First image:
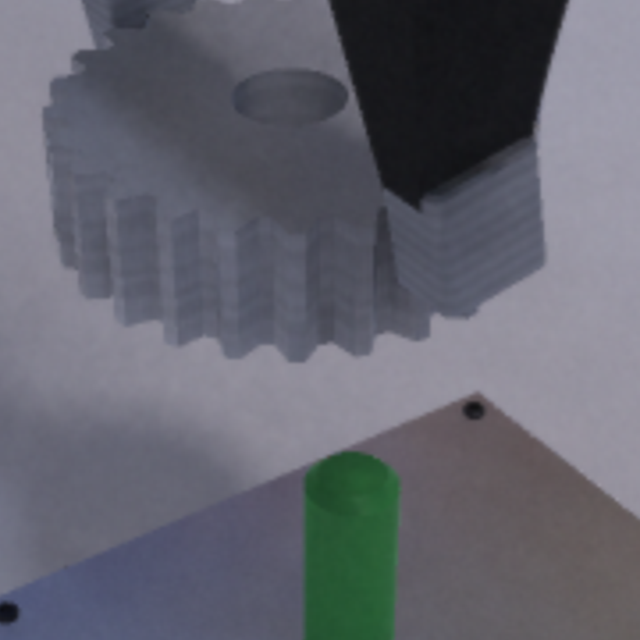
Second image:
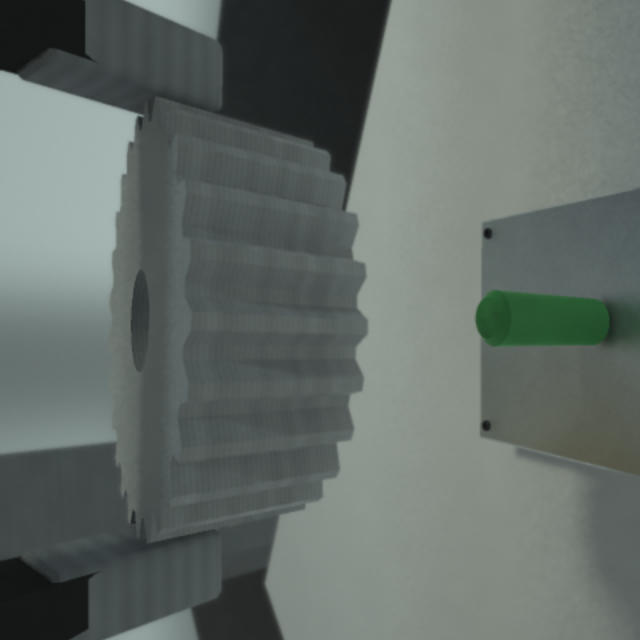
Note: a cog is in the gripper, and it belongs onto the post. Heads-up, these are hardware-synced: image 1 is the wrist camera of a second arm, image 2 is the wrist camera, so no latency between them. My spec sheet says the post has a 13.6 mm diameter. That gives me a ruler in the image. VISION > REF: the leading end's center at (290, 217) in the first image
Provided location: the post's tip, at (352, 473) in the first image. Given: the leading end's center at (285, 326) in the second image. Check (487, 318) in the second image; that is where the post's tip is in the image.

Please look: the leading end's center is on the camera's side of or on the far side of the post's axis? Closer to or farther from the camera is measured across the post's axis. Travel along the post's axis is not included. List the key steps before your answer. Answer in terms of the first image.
The first image: leading end at (290, 217), post at (352, 473)
The second image: leading end at (285, 326), post at (487, 318)
Let g be the gap along the axis, d the offset away from the first image's camera, and s the offset to the right in the first image
s ≈ -8.4 mm
In the first image it looks 31.2 mm out along the axis: 0.77 g + 0.64 d + 0.01 s = 31.2
In the second image it looks 2.5 mm across the axis (down is positive): 0.83 d - 0.55 s = 2.5
Solving: g = 42.8 mm, d = -2.6 mm
Answer: Camera's side
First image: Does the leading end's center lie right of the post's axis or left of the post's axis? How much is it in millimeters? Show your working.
Leading end at (290, 217), post at (352, 473)
Gap along the axis ≈ 42.9 mm
Pushed straight on, it lands at (291, 484)
Its miss has a component of 60.5 px left
Scale that way ≈ 7.24 px/mm
Offset = 60.5 / 7.24 = 8.4 mm
Answer: Left, 8.4 mm
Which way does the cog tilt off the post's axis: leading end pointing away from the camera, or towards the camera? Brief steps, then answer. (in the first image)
Leading end at (290, 217)
10 mm back along its center line: (290, 147)
If it were straight, that would be at (290, 146)
The difference has a component of 1.2 px towards the camera
At about 4.07 px/mm, that's 1.2 / 4.07 = 0.3 mm
Its tail end leans asin(0.3 / 10) = 2° that way, so its leading end points away from the camera
Answer: Away
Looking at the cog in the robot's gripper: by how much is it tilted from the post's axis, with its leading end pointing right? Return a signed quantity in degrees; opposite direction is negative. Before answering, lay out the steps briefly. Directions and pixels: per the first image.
Leading end at (290, 217)
10 mm back along its center line: (290, 147)
If it were straight, that would be at (290, 146)
The difference has a component of 0.4 px left
At about 8.37 px/mm, that's 0.4 / 8.37 = 0.0 mm
Its tail end leans asin(0.0 / 10) = 0° that way
Answer: 0
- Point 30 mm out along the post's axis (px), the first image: (356, 293)
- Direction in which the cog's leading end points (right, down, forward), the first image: [0.04, 0.79, 0.61]
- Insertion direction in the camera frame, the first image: [0.04, 0.81, 0.59]
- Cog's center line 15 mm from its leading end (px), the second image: (158, 321)
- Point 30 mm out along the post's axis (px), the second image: (350, 313)
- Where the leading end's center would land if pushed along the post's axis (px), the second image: (508, 329)
